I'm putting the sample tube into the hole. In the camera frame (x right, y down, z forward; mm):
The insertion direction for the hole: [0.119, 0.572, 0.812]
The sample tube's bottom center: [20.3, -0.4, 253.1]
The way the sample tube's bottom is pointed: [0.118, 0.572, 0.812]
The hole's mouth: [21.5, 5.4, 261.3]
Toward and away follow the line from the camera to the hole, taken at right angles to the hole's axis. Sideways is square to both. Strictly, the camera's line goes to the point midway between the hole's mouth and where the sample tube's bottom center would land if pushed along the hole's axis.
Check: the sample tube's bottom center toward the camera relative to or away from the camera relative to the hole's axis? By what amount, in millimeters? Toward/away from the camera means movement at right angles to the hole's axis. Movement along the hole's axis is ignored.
0.0 mm
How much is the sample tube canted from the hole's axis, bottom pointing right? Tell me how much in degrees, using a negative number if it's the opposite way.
0
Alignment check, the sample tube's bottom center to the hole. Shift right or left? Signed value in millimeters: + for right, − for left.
0.0
